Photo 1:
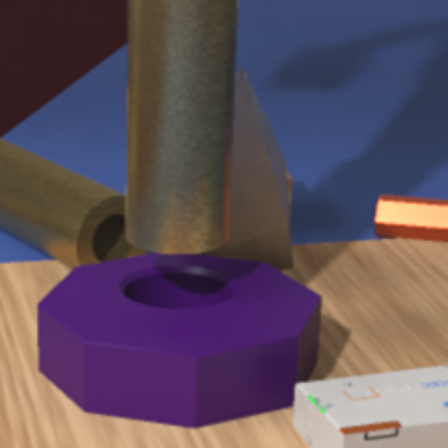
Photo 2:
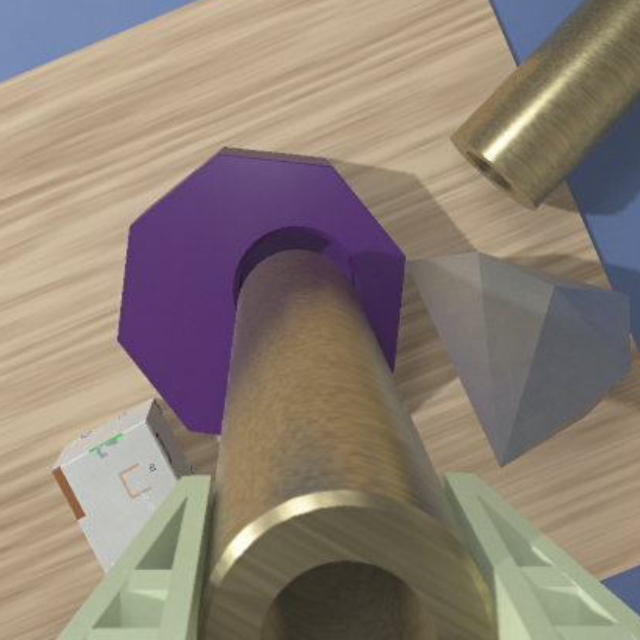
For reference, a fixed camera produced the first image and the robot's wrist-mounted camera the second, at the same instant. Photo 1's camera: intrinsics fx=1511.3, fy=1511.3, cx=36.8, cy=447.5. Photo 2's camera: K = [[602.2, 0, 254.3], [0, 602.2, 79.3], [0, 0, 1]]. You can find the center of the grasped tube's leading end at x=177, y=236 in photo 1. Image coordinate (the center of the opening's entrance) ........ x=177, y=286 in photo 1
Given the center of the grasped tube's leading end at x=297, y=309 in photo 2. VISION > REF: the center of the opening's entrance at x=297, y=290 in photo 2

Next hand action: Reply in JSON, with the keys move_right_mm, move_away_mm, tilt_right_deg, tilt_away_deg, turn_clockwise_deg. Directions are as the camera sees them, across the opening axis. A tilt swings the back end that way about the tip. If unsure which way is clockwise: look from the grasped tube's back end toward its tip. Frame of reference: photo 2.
{"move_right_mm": 0.8, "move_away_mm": 0.7, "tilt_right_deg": 0, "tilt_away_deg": 0, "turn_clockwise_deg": 0}
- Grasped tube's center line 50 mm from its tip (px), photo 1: x=180, y=98
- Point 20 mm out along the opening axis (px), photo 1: x=179, y=234
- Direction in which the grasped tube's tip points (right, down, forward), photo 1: [0.02, 0.89, 0.45]
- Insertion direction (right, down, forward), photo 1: [0.02, 0.89, 0.45]
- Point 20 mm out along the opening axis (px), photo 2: x=300, y=312
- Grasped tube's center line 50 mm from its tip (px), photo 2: x=309, y=390
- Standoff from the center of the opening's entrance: 19.3 mm
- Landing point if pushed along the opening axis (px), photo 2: x=294, y=288
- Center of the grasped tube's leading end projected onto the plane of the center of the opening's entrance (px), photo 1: x=176, y=287

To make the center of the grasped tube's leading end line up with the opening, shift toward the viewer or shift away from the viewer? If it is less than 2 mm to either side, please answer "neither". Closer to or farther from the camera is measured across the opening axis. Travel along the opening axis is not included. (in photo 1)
neither

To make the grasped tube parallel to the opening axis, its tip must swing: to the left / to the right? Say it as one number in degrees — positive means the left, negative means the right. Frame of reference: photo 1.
0
